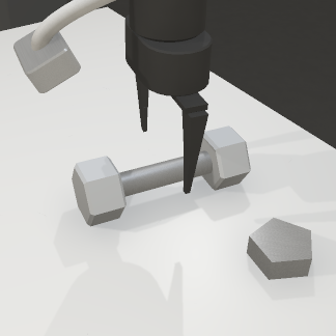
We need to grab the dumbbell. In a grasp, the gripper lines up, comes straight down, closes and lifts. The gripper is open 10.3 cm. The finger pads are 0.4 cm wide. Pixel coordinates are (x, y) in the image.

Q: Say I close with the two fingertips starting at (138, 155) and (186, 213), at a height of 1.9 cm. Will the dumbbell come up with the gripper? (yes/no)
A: yes
